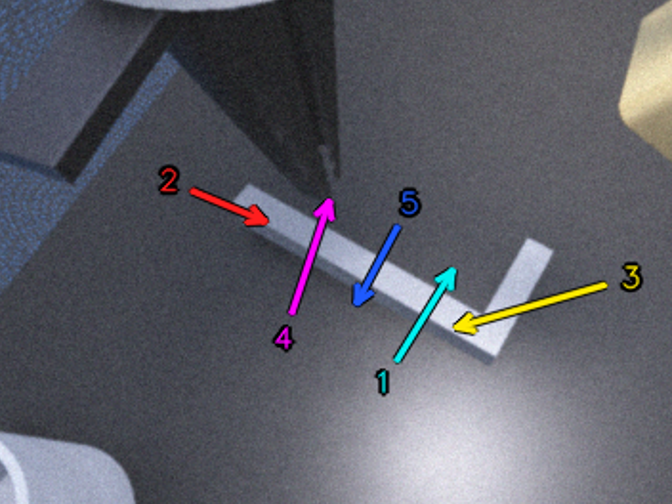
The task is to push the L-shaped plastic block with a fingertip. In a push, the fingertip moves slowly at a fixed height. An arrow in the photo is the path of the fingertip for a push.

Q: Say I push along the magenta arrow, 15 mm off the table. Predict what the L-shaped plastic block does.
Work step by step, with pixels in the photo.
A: The push goes from (292, 312) to (329, 201).
In the photo, it goes mostly up.
The center of mass is at (402, 277).
The push's line passes left of the center of mass.
Pushing up, left of the center of mass, turns it clockwise.
Answer: It slides, and turns clockwise by about 20° (seen from above).
